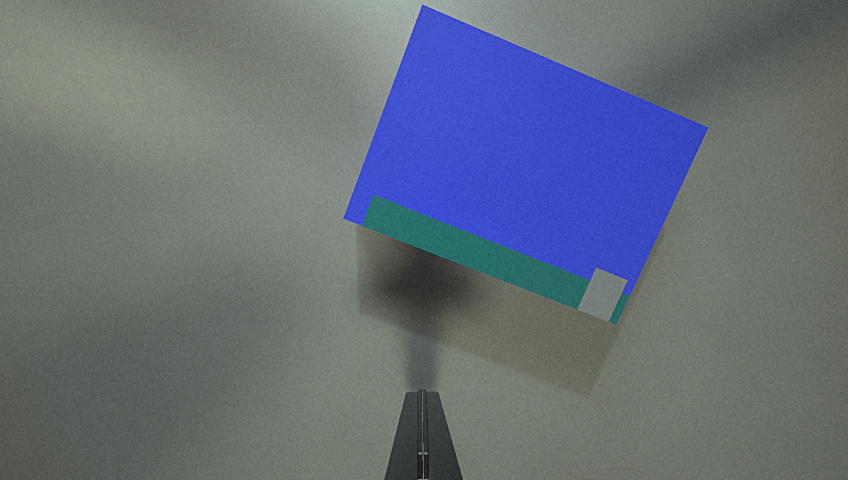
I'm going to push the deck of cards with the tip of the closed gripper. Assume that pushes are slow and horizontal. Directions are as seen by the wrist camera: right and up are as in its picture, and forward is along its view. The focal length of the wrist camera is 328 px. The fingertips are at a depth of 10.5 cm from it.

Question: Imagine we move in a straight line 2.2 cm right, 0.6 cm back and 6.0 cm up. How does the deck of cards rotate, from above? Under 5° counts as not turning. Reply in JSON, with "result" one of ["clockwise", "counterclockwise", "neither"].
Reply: {"result": "neither"}

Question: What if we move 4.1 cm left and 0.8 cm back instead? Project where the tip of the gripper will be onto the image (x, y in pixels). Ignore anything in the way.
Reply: (284, 413)
